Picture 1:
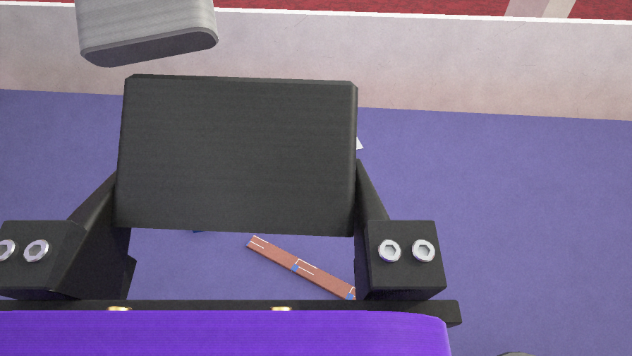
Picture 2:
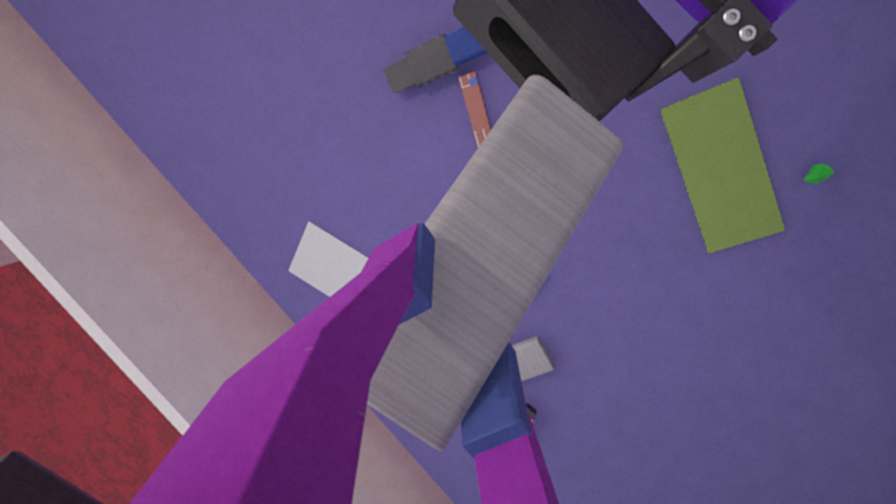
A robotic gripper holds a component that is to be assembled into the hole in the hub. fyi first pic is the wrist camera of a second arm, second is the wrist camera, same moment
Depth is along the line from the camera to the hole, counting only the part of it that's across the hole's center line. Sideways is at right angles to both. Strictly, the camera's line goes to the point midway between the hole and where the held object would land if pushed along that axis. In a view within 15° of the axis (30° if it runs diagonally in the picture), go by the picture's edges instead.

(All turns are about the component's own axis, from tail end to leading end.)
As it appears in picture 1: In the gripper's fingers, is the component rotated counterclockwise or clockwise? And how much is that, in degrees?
22° clockwise

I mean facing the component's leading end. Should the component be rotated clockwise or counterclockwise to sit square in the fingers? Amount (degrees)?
22° counterclockwise

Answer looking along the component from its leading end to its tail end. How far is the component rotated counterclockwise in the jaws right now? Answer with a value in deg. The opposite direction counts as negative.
-22
